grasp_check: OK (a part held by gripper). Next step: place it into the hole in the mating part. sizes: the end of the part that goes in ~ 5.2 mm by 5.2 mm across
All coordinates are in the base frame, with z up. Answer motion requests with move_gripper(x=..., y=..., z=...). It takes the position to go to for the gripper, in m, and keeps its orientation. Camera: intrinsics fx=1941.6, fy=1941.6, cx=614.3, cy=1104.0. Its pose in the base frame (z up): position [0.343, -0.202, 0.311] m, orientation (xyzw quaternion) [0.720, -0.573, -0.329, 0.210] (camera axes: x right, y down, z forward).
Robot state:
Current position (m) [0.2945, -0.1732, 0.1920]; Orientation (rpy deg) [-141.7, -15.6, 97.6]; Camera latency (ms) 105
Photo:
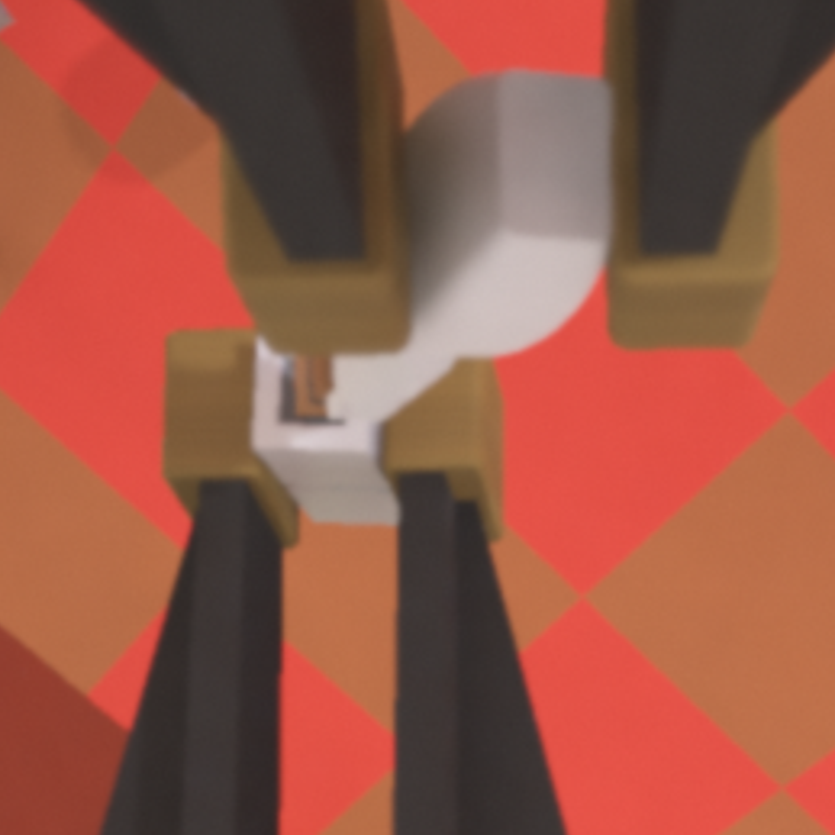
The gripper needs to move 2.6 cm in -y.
move_gripper(x=0.2945, y=-0.1992, z=0.1920)
